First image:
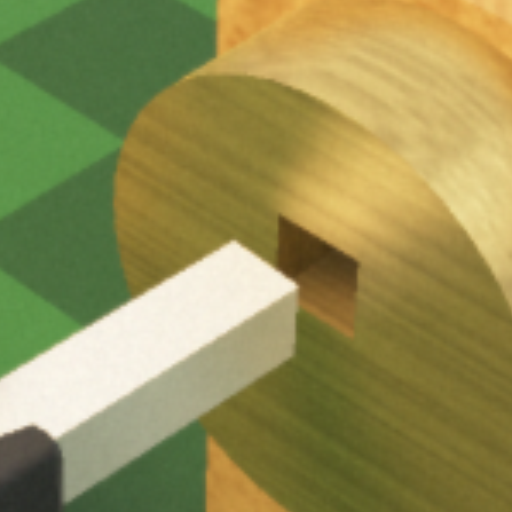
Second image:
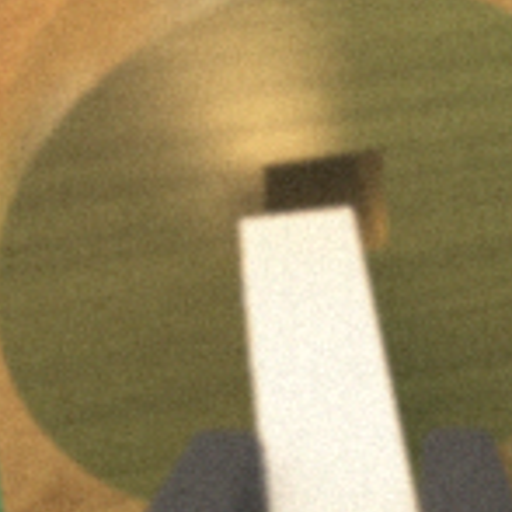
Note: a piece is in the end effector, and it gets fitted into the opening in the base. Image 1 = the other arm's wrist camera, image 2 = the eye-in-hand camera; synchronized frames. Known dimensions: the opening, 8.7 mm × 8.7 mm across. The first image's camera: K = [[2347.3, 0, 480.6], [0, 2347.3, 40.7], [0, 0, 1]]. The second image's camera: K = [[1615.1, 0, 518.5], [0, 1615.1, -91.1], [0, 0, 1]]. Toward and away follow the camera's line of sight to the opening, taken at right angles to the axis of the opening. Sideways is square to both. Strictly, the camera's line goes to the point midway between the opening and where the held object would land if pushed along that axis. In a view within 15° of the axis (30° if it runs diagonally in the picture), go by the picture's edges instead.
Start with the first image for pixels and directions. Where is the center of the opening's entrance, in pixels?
[316, 276]

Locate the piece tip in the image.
[266, 296]

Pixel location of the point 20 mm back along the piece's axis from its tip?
[80, 412]

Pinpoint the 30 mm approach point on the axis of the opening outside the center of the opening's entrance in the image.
[52, 470]

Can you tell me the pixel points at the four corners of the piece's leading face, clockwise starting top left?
[236, 239], [300, 284], [296, 353], [234, 307]

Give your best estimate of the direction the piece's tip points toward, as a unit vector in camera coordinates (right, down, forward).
[0.67, -0.38, 0.64]

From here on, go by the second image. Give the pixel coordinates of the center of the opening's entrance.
[325, 206]

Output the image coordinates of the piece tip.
[297, 257]

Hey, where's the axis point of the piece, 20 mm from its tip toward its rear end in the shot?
[328, 452]

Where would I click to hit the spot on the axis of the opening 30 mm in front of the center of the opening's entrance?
[422, 498]

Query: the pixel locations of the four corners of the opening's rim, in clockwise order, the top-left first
[262, 164], [382, 147], [384, 246], [268, 265]

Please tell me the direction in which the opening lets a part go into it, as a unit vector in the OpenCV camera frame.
[-0.29, -0.39, 0.88]

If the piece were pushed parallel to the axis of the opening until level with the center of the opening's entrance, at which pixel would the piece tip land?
[290, 232]

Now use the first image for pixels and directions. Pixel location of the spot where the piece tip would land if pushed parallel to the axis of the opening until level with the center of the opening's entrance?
[291, 278]

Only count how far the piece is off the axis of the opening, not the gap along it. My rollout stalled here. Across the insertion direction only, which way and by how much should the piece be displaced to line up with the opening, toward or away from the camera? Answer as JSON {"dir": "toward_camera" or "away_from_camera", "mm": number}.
{"dir": "toward_camera", "mm": 3}

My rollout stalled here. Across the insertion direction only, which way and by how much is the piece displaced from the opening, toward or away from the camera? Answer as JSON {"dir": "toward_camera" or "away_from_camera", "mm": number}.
{"dir": "away_from_camera", "mm": 3}

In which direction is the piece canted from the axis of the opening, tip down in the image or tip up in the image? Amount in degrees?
Down, 4°

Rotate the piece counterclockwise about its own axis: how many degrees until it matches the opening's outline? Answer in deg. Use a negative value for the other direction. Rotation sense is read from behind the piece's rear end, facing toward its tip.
0

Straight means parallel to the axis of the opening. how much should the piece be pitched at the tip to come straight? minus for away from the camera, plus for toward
-2°

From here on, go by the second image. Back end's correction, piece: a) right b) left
a

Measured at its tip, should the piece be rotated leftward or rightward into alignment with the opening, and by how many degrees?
Leftward, 4°

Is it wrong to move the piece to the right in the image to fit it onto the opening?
No

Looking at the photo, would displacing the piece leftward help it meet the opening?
No
